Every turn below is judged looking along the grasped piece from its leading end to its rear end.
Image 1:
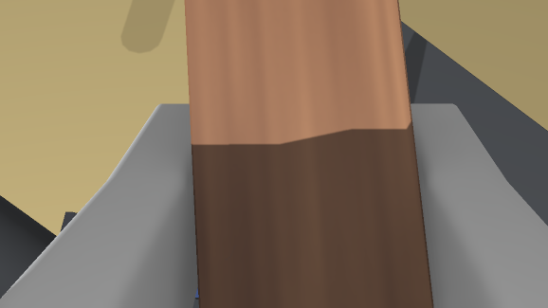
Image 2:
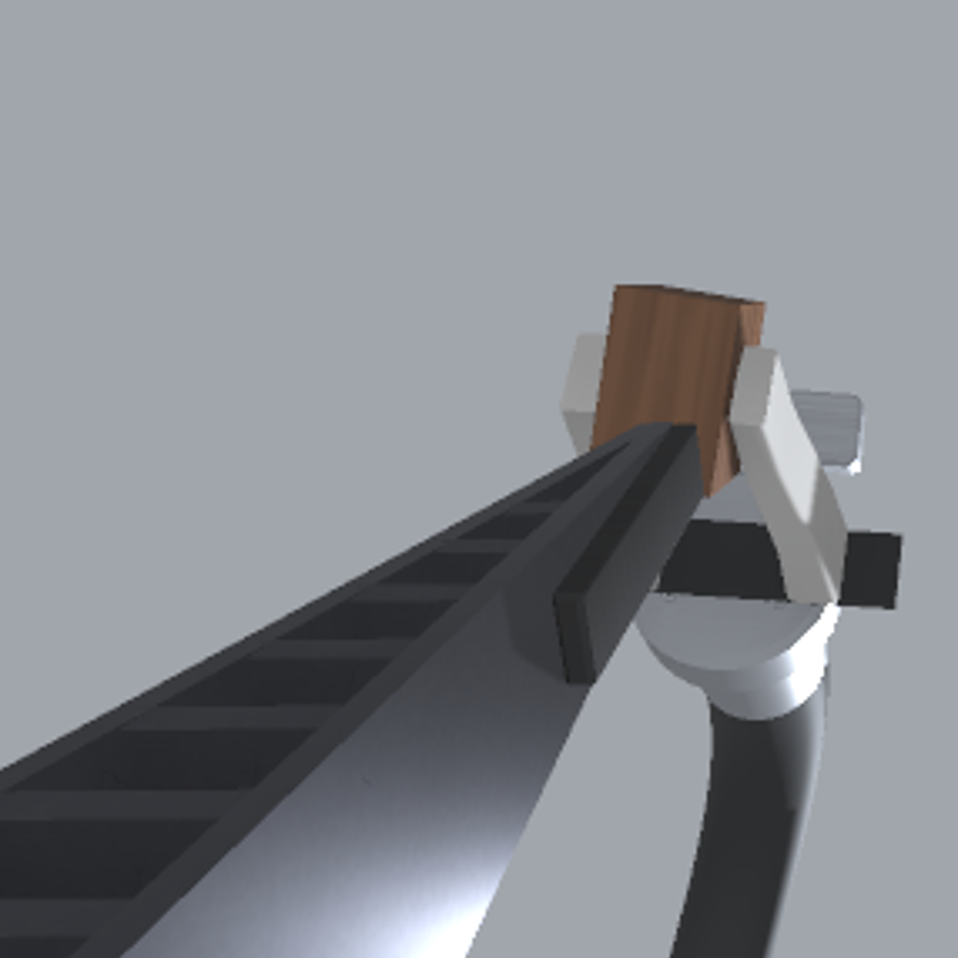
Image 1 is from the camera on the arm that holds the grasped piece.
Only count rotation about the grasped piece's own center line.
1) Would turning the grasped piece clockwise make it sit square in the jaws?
No
